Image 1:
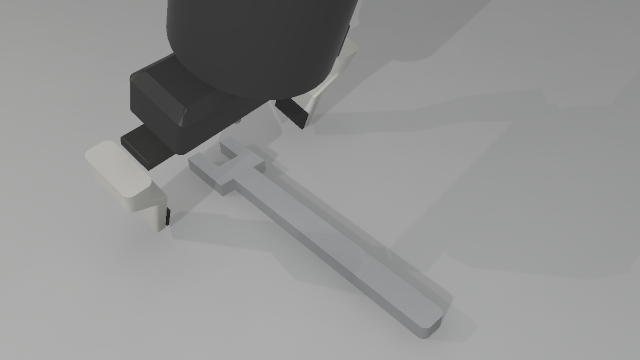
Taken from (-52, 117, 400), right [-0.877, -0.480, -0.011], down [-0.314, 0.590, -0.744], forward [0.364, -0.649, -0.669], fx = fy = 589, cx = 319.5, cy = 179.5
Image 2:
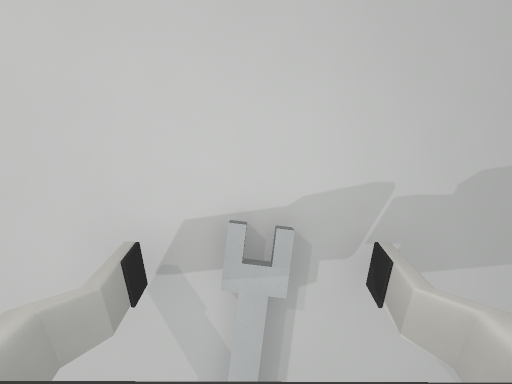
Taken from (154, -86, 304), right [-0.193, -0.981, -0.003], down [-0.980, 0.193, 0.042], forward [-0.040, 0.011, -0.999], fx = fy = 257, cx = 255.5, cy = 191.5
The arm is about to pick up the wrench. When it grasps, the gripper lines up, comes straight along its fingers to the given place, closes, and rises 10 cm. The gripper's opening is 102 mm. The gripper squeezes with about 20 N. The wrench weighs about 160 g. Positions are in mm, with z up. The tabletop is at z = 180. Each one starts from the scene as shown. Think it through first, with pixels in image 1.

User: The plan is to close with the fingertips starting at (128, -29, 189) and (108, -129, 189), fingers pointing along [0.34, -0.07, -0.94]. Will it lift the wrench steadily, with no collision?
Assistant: Open fingertips: (153, 209) and (288, 117)
Their height above the table: 9 mm
Way in: clear.
The fingers overlap it by 4 mm from their tips.
Width at the pads: 30 mm
Once gripped, the pads press on it about 15° from head-on.
Weight: about 160 g
Center of mass: (295, 218)
The pads can hold that.
Answer: Yes

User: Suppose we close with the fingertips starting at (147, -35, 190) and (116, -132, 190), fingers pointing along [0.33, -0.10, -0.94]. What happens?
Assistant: Open fingertips: (133, 188) and (279, 109)
Their height above the table: 10 mm
Way in: clear.
The fingers overlap it by 2 mm from their tips.
Width at the pads: 29 mm
Once gripped, the pads press on it head-on.
Weight: about 160 g
Center of mass: (295, 218)
The pads can hold that.
Answer: It's held firmly, and lifts cleanly.

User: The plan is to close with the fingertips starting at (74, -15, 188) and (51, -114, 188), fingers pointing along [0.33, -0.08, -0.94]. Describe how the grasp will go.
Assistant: Open fingertips: (224, 267) and (362, 160)
Their height above the table: 8 mm
Way in: clear.
The fingers overlap it by 4 mm from their tips.
Width at the pads: 13 mm
Once gripped, the pads press on it head-on.
Weight: about 160 g
Center of mass: (295, 218)
The pads can hold that.
Answer: It's held firmly, and lifts cleanly.

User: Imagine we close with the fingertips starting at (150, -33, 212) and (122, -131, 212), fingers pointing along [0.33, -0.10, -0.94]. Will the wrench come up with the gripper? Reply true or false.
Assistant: Open fingertips: (115, 156) and (268, 78)
Their height above the table: 32 mm
Way in: clear.
Between the pads: nothing. They close 21 mm short of it.
Answer: false

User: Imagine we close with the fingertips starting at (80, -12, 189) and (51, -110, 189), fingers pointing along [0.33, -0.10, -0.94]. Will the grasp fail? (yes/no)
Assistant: Open fingertips: (209, 266) and (358, 164)
Their height above the table: 9 mm
Way in: clear.
The fingers overlap it by 3 mm from their tips.
Width at the pads: 13 mm
Once gripped, the pads press on it head-on.
Weight: about 160 g
Center of mass: (295, 218)
The pads can hold that.
Answer: no

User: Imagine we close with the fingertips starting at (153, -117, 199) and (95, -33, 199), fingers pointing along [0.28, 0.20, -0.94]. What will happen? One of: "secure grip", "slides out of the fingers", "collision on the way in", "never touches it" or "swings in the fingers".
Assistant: Open fingertips: (214, 93) and (208, 210)
Their height above the table: 19 mm
Way in: clear.
Between the pads: nothing. They close 8 mm short of it.
Answer: never touches it

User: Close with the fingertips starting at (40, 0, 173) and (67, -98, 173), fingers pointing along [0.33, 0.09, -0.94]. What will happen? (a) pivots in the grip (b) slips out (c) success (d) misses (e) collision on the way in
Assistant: Open fingertips: (271, 340) and (323, 187)
Their height above the table: -7 mm
Way in: a finger hits the table at (301, 344).
Answer: e
